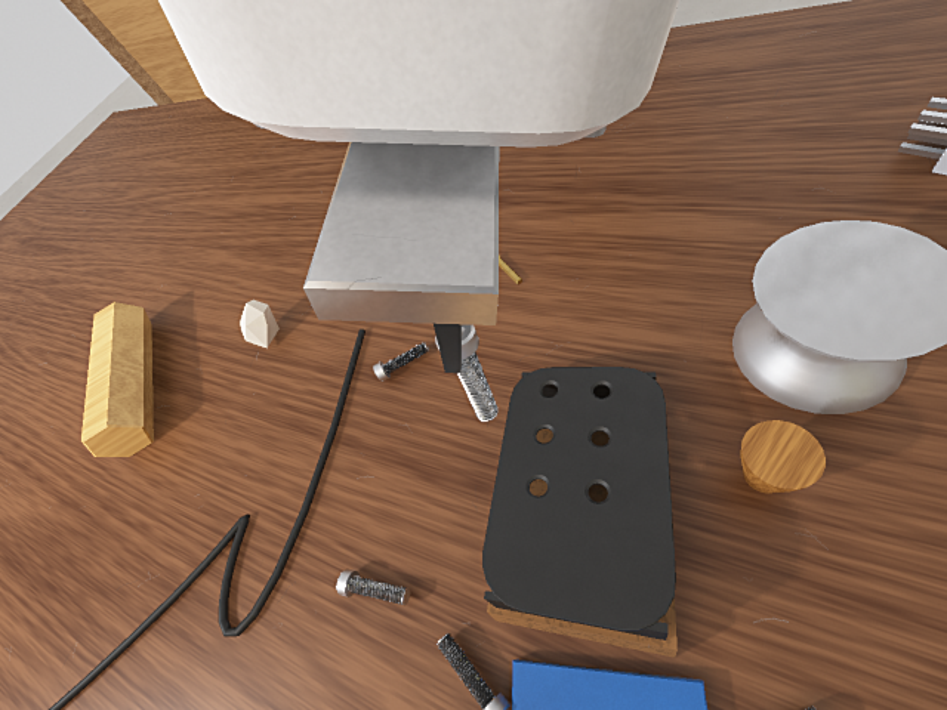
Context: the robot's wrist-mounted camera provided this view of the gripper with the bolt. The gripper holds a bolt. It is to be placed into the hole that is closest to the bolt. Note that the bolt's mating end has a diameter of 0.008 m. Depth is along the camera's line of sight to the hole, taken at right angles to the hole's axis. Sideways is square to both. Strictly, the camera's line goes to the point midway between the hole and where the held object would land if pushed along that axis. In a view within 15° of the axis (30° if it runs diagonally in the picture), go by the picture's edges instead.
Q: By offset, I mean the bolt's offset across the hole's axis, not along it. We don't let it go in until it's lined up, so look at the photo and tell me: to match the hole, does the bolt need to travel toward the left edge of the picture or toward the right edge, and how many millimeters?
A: Toward the right edge, 5 mm
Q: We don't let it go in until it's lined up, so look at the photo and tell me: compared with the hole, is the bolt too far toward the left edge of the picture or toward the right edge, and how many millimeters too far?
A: Toward the left edge, 5 mm
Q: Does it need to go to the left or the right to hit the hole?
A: right
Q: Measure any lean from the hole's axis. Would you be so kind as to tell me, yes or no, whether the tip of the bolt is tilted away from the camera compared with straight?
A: No
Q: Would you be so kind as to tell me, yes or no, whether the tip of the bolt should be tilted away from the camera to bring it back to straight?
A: Yes
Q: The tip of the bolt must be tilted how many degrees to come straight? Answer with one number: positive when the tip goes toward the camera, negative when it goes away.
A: -7.9°
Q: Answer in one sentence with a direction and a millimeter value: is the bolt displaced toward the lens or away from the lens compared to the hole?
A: It is displaced 4 mm away from the lens.
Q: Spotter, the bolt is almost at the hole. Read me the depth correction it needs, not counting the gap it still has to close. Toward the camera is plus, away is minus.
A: +4 mm
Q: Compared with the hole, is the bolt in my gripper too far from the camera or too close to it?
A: It's too far from the camera.
